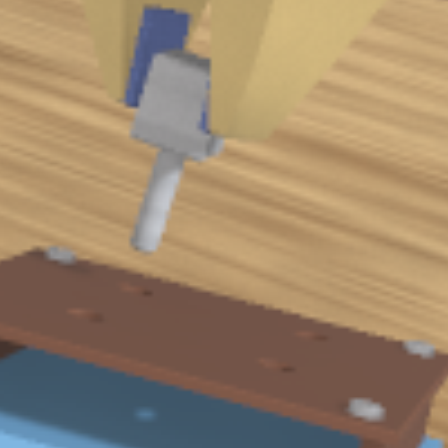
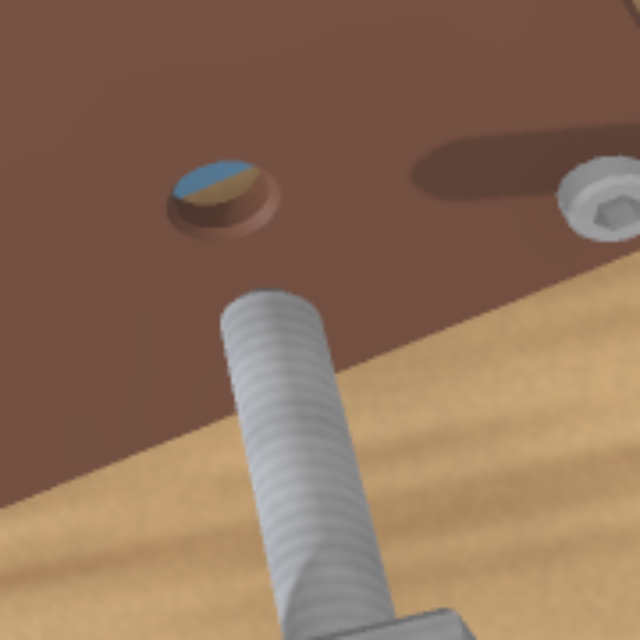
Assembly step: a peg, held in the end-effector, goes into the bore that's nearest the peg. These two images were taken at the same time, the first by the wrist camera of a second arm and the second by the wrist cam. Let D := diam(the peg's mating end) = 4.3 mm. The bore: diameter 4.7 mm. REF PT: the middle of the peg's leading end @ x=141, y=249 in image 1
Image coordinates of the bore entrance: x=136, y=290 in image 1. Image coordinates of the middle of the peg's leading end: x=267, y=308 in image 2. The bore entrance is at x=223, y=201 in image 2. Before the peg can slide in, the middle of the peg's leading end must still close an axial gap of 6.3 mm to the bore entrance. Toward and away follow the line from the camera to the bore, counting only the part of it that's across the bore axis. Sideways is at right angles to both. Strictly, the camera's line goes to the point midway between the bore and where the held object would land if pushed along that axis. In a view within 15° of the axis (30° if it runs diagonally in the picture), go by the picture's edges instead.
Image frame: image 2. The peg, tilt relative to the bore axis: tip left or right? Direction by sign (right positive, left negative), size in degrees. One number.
7
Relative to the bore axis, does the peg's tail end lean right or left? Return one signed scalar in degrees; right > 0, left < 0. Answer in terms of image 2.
-7
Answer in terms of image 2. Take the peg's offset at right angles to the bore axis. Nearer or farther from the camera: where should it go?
farther
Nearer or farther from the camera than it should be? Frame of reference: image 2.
nearer
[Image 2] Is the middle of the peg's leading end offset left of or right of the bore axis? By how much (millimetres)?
0 mm
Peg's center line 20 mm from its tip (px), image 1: x=180, y=126
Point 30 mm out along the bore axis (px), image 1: x=177, y=99
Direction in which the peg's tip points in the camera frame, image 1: [-0.29, 0.94, 0.19]
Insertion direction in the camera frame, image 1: [-0.21, 0.97, 0.11]
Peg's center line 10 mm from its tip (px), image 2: x=318, y=534
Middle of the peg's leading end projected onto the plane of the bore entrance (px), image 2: x=224, y=190
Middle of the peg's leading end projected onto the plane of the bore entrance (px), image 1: x=133, y=289
